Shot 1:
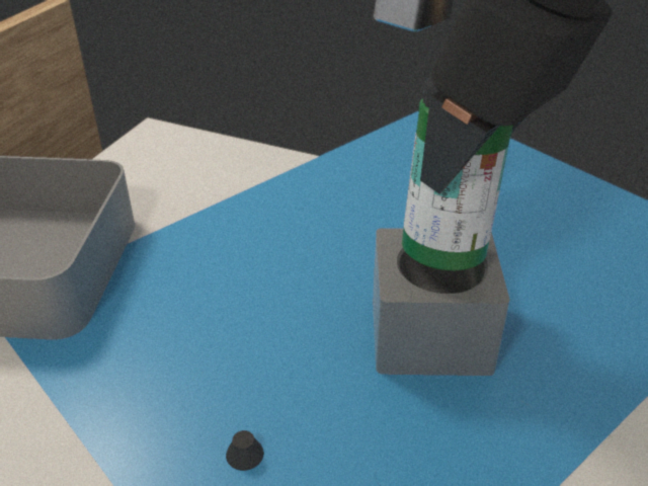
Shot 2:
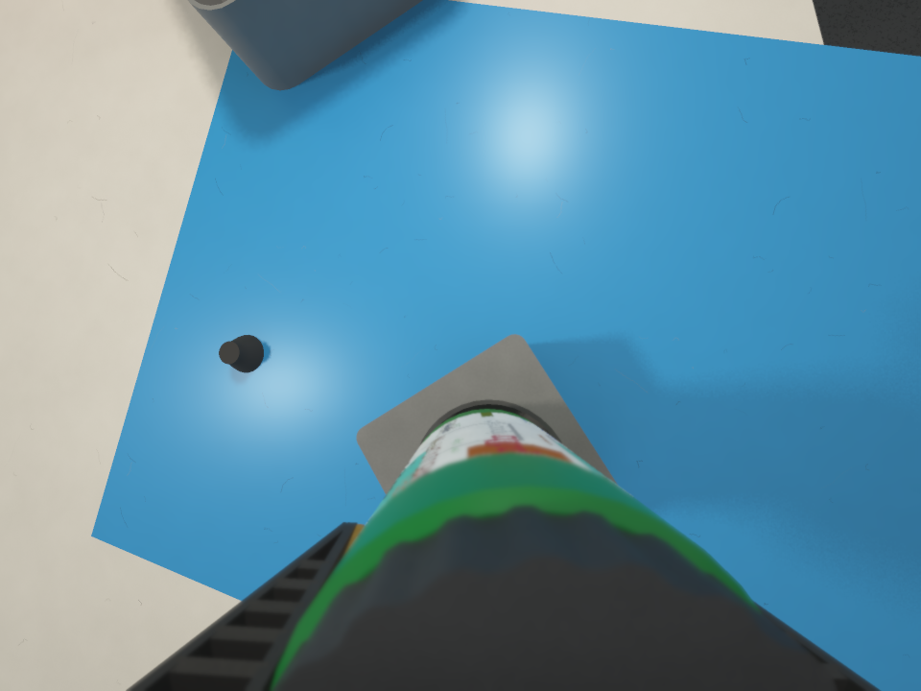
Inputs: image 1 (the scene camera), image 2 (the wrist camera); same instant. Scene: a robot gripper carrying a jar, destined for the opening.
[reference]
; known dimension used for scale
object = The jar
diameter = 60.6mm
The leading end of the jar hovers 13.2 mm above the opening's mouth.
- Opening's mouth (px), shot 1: [442, 263]
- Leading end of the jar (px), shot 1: [443, 249]
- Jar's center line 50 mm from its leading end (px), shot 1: [454, 186]
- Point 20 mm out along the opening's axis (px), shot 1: [444, 241]
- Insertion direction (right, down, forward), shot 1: [0.00, 0.79, 0.61]
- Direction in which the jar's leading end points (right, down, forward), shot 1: [-0.06, 0.86, 0.50]
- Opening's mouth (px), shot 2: [490, 480]
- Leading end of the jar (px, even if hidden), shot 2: [487, 489]
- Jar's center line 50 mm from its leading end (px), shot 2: [497, 547]
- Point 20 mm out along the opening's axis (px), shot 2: [486, 496]
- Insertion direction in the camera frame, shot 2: [0.16, 0.06, 0.99]
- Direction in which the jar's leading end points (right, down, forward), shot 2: [0.02, 0.08, 1.00]
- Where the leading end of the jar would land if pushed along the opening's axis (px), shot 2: [490, 479]
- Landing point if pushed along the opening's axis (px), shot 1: [441, 263]
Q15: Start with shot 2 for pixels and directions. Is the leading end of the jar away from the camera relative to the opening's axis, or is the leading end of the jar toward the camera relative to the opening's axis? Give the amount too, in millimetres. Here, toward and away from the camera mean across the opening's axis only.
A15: Toward, 0.3 mm
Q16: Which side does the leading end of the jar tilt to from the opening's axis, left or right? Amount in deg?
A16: Left, 7.3°
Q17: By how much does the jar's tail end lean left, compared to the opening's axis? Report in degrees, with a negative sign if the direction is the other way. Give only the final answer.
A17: -7.3
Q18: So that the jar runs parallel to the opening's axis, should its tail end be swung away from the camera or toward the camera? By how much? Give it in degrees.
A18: Away, 3.1°
